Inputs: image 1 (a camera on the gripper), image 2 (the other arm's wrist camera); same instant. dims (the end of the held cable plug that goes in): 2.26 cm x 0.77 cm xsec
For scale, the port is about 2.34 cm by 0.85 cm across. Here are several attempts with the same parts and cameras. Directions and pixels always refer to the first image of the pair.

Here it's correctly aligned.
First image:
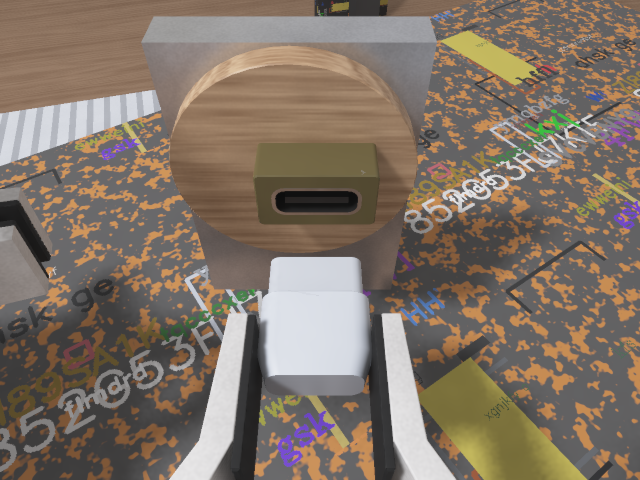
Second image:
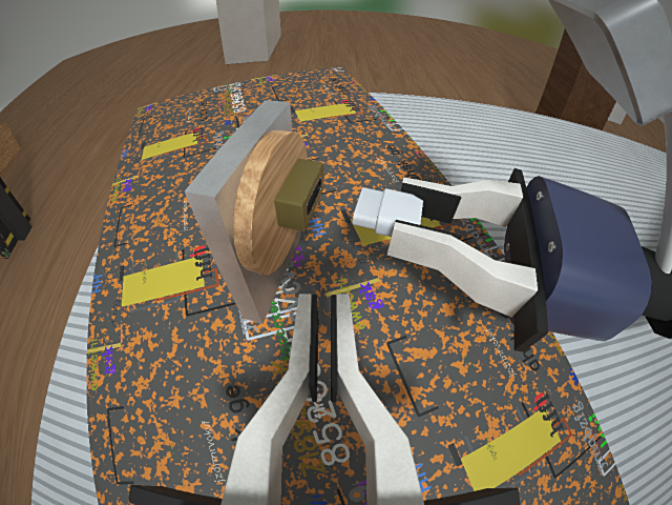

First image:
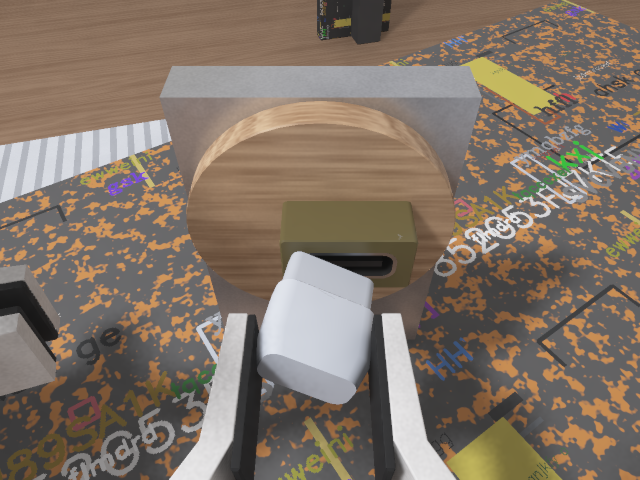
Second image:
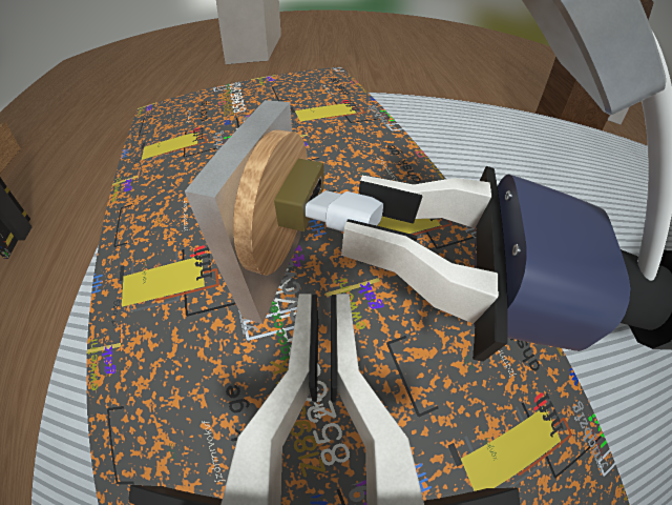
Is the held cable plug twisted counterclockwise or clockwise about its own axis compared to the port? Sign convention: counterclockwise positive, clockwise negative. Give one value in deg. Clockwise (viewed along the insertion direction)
-20

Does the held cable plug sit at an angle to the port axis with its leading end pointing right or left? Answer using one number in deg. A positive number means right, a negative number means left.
10

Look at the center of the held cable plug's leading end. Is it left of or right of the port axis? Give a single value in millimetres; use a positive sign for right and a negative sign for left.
-4.4

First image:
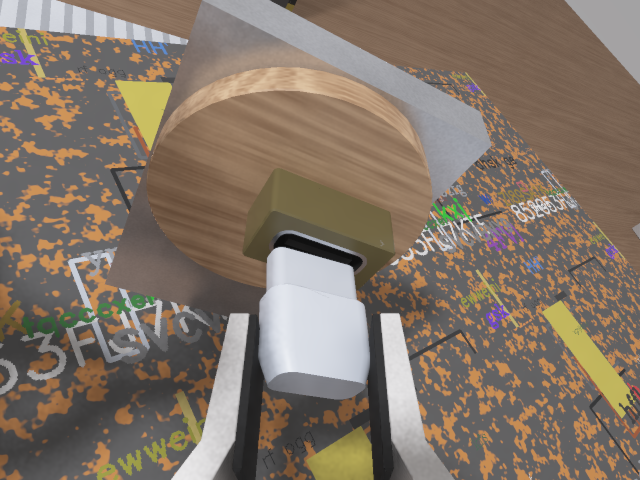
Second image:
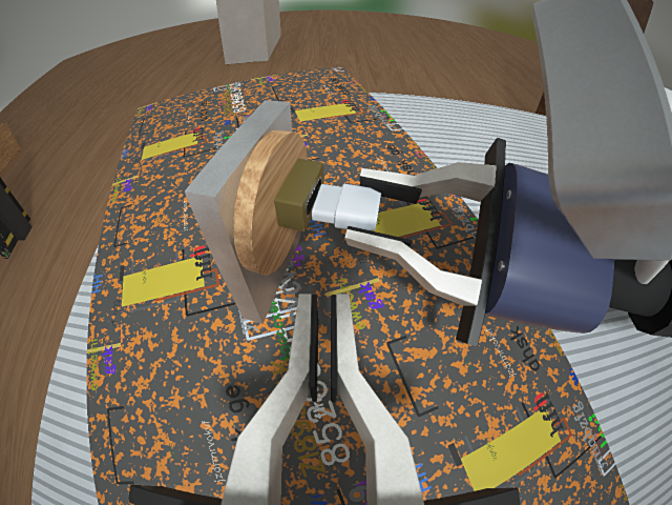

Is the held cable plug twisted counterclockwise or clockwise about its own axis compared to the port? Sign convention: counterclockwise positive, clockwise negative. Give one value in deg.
0

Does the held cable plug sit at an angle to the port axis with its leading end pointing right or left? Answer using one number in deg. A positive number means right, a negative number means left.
-3

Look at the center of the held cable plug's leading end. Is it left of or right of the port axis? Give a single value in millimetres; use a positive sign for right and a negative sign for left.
-1.9

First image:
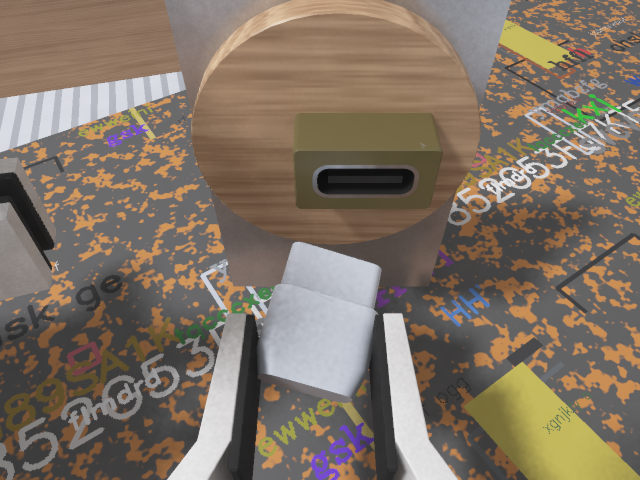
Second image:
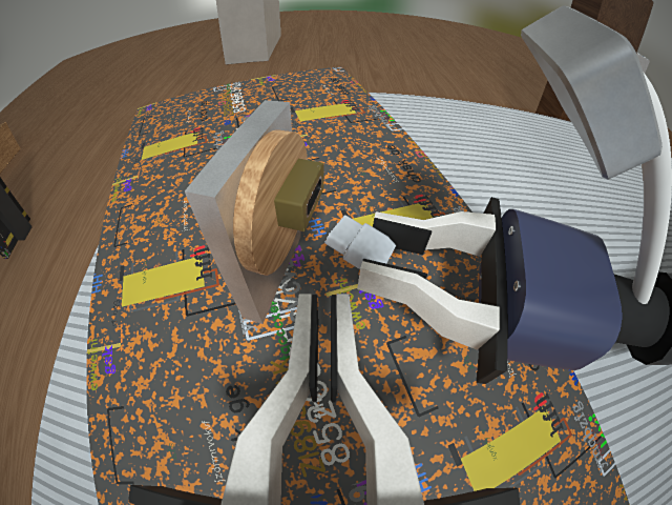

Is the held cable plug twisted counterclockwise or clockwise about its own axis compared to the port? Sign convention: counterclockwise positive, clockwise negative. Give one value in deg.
-13

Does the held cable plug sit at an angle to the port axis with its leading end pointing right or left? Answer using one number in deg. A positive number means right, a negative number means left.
14

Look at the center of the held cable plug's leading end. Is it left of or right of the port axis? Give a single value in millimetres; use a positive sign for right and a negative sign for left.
-8.1
